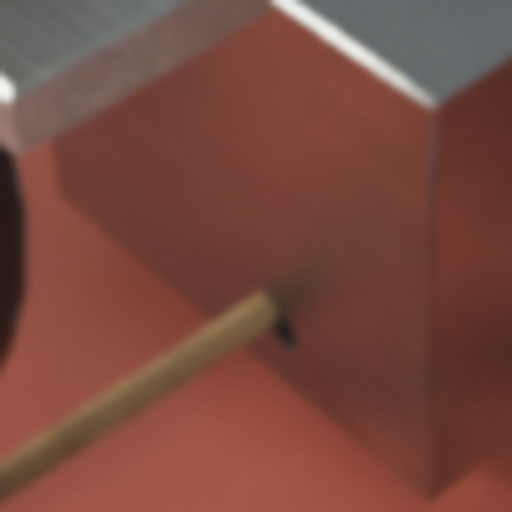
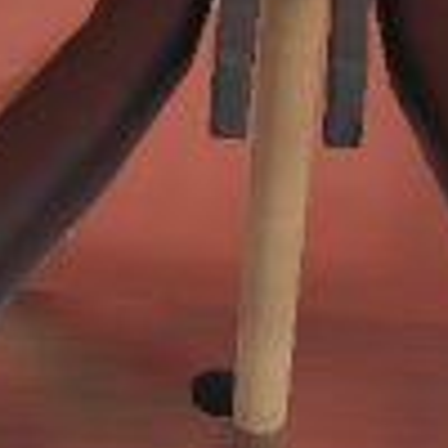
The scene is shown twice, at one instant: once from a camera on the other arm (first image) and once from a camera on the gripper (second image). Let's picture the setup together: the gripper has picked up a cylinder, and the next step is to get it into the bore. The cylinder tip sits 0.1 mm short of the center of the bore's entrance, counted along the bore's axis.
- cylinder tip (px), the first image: (266, 308)
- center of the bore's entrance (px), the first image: (284, 332)
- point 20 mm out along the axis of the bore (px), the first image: (162, 414)
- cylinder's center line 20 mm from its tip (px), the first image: (143, 389)
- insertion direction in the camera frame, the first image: [0.75, -0.50, 0.44]
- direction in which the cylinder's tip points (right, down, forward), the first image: [0.75, -0.50, 0.44]
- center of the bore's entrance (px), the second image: (221, 392)
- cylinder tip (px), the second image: (259, 413)
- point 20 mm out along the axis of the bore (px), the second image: (232, 213)
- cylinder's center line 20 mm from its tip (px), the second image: (274, 233)
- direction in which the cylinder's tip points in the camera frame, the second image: [-0.05, 0.79, 0.61]
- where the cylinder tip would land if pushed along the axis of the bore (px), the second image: (259, 414)
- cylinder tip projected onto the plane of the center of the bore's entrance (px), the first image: (267, 308)

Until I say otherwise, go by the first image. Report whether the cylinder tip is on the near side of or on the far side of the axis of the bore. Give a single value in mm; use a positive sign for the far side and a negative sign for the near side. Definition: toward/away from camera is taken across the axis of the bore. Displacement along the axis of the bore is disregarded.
0.3

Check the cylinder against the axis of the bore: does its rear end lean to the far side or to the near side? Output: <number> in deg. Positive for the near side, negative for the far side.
0

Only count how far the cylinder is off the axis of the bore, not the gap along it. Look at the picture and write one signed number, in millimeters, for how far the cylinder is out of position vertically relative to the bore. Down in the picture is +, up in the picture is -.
-3.8 mm

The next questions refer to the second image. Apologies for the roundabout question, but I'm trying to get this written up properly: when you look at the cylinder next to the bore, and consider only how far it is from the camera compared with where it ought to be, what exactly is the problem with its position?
It's too close to the camera
